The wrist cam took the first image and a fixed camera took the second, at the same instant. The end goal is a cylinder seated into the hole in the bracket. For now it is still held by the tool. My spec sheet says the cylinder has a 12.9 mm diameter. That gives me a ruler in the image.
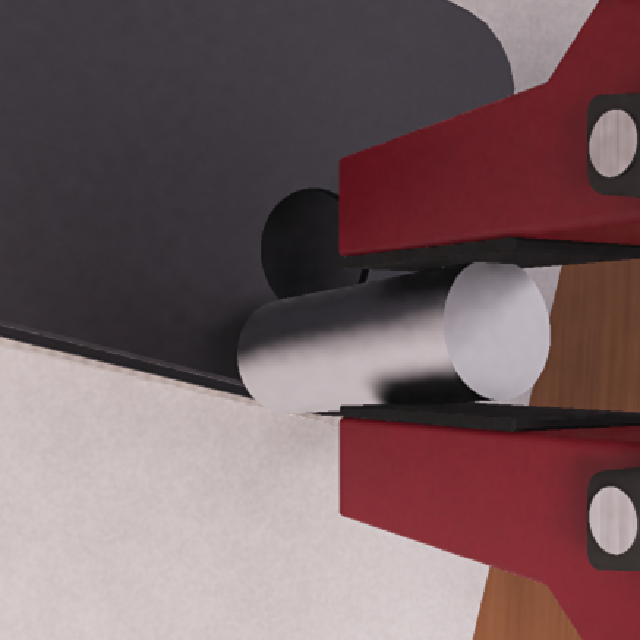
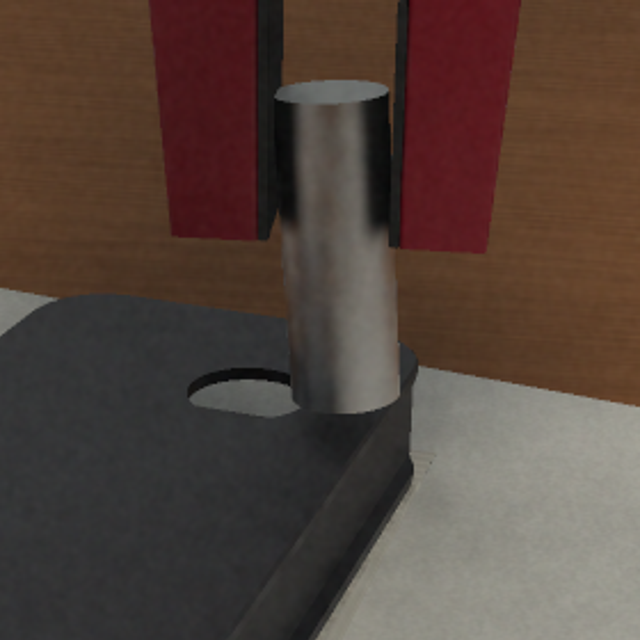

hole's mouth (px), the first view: (317, 252)
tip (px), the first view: (286, 356)
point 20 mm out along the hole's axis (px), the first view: (415, 239)
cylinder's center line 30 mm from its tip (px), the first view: (460, 333)
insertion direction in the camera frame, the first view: [-0.54, 0.00, 0.84]
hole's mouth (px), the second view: (248, 392)
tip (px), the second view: (345, 393)
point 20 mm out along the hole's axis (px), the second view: (248, 235)
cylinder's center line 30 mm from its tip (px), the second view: (332, 139)
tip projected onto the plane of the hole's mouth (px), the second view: (345, 418)
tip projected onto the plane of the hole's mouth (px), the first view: (272, 356)

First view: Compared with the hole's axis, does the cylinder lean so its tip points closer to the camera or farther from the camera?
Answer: closer

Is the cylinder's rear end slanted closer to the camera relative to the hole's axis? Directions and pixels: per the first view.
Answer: no

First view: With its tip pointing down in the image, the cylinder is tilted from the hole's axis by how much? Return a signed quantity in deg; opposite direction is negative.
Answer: 4

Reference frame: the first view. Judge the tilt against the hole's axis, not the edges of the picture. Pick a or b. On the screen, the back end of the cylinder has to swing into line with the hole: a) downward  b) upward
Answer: a

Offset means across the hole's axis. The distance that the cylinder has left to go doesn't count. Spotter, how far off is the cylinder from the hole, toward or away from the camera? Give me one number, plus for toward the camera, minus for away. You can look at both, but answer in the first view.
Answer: +6.7 mm

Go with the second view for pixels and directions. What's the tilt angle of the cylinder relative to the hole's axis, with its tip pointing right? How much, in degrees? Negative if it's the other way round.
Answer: 4

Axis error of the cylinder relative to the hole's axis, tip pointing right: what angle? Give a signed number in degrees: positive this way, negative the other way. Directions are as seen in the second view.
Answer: 4
